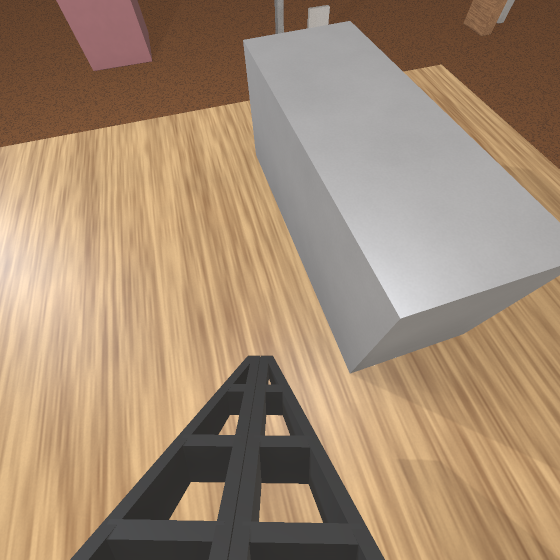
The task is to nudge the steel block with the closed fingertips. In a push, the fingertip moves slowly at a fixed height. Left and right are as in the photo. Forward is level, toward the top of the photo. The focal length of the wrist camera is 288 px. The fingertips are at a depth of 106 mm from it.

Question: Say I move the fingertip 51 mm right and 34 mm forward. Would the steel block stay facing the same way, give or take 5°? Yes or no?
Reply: No

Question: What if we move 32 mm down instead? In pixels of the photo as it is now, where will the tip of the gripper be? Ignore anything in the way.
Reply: [266, 378]

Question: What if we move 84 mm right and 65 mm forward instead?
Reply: [442, 222]
